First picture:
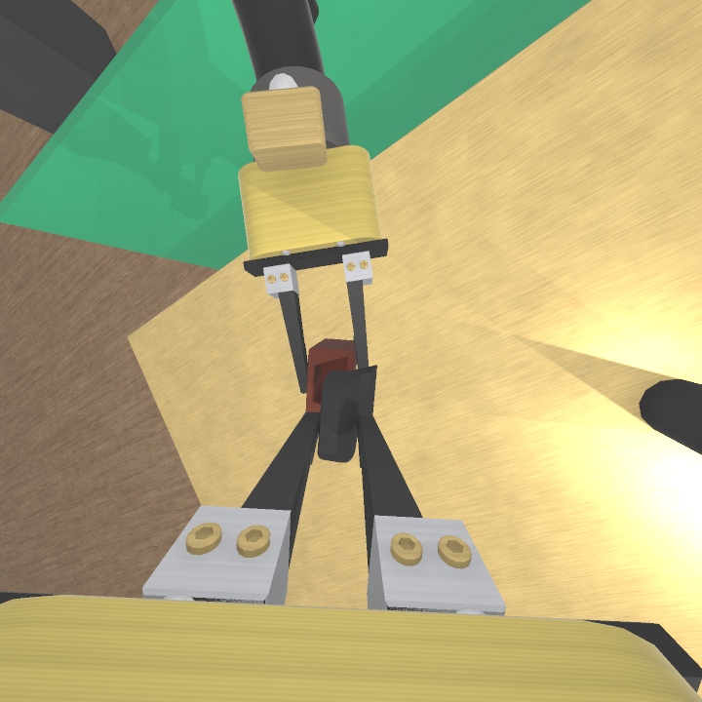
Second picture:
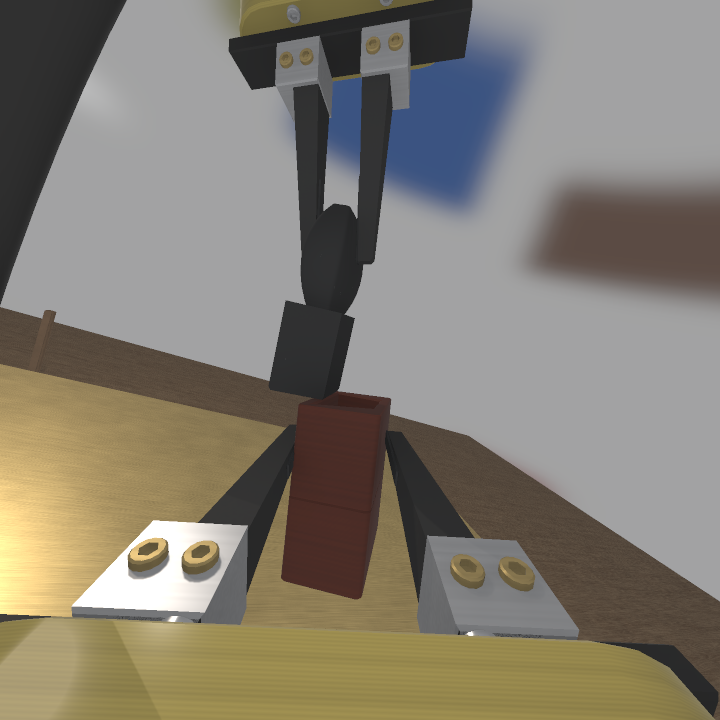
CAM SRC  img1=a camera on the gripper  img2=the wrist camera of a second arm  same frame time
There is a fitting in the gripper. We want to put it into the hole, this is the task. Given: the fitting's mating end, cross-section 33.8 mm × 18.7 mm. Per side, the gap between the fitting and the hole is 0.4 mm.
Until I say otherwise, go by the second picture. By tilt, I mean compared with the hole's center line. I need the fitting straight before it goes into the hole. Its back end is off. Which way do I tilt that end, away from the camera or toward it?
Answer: Away from the camera.
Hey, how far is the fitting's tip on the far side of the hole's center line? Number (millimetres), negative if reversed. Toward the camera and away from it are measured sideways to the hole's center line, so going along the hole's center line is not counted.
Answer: +6.4
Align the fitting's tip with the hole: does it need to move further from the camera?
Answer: No
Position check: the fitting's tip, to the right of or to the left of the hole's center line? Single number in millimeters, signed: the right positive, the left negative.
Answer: -17.0
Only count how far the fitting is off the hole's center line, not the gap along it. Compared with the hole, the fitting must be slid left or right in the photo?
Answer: Right
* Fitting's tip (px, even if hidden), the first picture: [359, 391]
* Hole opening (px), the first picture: [329, 385]
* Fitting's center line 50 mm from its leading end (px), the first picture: [340, 415]
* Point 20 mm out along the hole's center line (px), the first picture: [324, 394]
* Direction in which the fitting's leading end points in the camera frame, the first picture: [0.19, -0.07, 0.98]
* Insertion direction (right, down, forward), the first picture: [0.06, -0.14, 0.99]
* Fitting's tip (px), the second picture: [309, 389]
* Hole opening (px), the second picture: [351, 400]
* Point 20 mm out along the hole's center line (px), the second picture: [357, 349]
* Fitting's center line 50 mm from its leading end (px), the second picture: [336, 265]
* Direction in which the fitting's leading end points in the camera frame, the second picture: [-0.22, 0.97, 0.10]
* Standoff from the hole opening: 1.9 mm
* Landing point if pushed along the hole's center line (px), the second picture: [309, 394]
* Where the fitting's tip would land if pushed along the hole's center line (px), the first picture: [359, 390]
